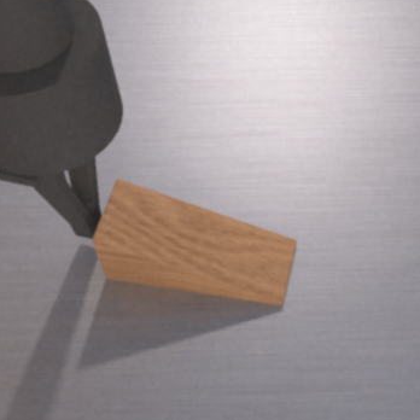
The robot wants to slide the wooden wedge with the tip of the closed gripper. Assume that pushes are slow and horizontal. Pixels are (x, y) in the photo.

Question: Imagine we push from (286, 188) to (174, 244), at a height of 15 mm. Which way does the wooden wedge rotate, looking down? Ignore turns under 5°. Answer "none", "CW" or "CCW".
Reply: CW
